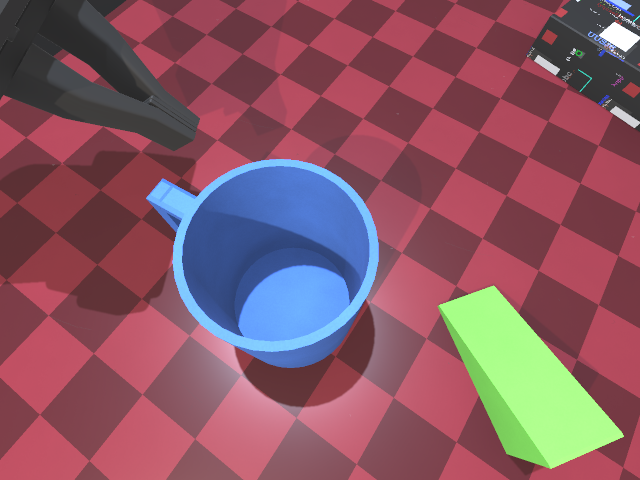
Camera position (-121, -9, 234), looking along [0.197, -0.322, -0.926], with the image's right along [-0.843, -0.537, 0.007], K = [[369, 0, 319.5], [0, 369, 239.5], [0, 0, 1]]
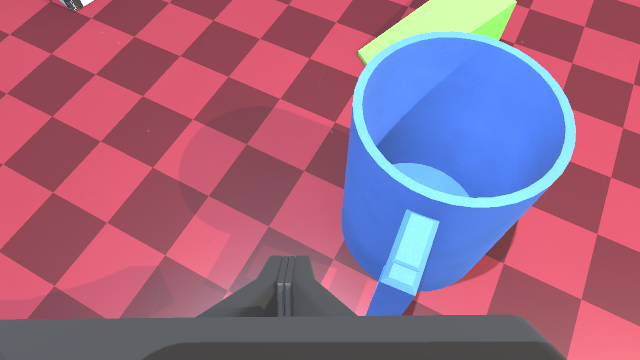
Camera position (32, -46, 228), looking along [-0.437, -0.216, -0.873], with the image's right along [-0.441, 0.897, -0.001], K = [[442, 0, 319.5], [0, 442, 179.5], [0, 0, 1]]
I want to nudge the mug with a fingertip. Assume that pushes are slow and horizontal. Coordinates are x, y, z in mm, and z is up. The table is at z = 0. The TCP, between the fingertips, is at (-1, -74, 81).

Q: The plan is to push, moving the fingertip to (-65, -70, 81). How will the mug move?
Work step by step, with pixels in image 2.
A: The push goes from (289, 281) to (373, 144).
In image 2, it goes mostly up.
The center of mass is at (424, 195). Projected to the push's height, it's at (443, 152).
The push's line passes left of the center of mass.
Pushing up, left of the center of mass, turns it clockwise.
Answer: It slides, and turns clockwise by about 25° (seen from above).
